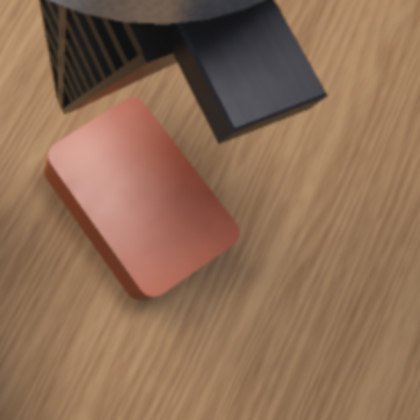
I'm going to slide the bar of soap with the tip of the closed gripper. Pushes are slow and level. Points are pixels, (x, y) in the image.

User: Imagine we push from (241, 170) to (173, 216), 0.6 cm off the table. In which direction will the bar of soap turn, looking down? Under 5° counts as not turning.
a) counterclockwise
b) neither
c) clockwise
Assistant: c
